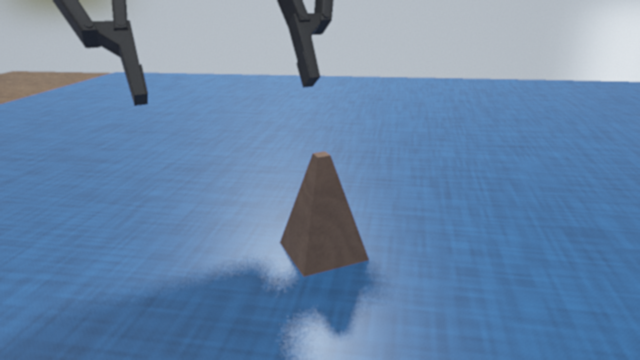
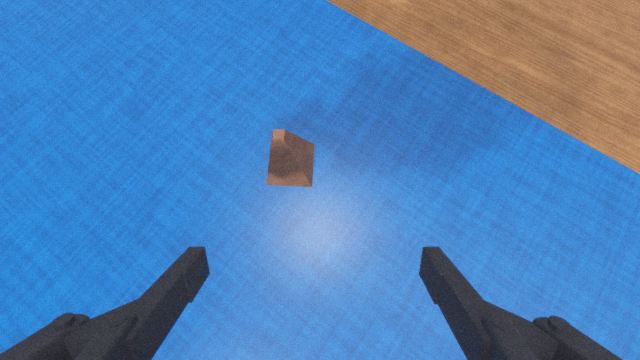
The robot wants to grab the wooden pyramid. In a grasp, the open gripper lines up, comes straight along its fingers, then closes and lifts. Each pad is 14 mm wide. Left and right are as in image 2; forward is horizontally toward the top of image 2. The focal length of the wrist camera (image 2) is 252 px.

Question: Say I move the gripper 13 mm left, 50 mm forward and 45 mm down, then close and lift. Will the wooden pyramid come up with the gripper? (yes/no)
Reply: no
